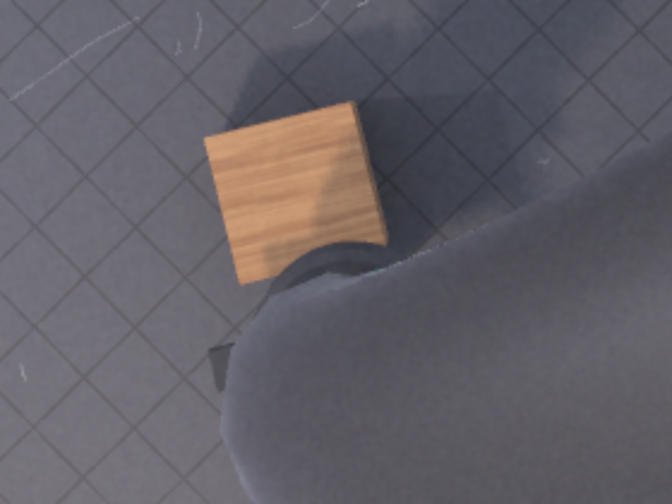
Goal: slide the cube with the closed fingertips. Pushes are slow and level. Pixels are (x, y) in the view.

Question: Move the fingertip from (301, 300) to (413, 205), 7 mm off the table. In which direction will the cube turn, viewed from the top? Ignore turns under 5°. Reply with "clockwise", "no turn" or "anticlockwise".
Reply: anticlockwise
